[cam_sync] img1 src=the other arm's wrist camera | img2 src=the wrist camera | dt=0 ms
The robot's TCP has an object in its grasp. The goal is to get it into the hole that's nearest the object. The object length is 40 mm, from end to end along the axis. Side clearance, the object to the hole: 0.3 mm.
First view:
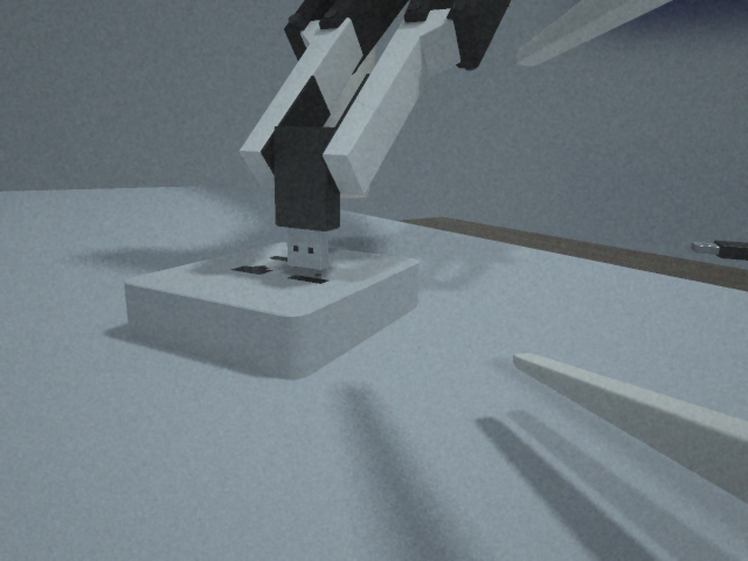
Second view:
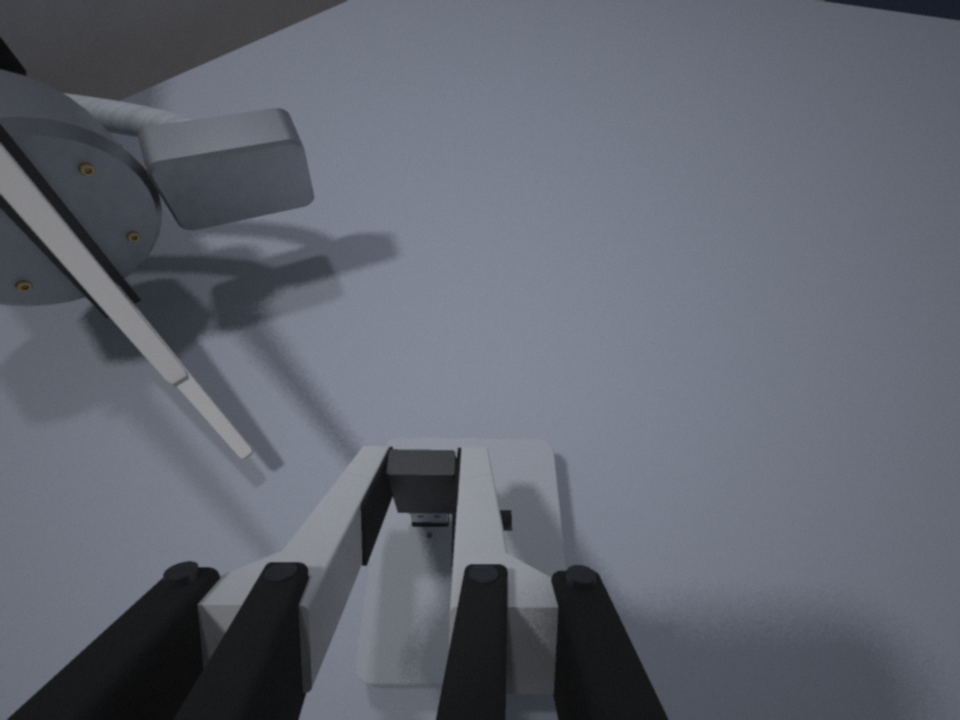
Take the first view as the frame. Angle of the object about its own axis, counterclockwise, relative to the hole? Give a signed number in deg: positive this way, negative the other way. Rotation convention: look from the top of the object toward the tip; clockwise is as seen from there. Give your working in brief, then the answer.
Across its tip, its midline runs from (291, 264) to (324, 269)
Matched to the hole, that would run from (291, 264) to (324, 269)
So it's rolled about 0°
Answer: 0
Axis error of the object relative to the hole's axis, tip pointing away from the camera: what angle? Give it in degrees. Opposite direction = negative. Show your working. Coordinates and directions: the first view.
If it were straight, the object would be seen about 77° from end-on
It's seen about 77° from end-on
Its top leans 77 - 77 = 0°
Answer: 0
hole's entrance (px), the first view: (308, 279)
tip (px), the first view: (307, 267)
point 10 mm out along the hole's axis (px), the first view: (307, 246)
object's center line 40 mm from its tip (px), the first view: (306, 128)
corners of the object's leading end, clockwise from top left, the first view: (287, 265), (295, 263), (328, 268), (320, 270)
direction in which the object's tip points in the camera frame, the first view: [-0.03, 0.97, 0.25]
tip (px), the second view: (430, 515)
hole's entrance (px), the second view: (430, 519)
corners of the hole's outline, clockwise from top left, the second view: (412, 511), (449, 512), (448, 527), (411, 526)
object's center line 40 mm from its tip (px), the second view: (421, 462)
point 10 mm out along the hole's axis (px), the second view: (428, 508)
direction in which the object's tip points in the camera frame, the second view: [-0.03, 0.62, 0.79]
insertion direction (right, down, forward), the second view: [-0.02, 0.62, 0.78]
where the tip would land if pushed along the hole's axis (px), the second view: (430, 519)
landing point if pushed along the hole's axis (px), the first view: (307, 279)
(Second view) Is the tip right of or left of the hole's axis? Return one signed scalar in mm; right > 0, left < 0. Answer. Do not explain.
0.1
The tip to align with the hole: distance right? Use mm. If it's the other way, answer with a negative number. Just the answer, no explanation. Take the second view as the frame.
-0.1
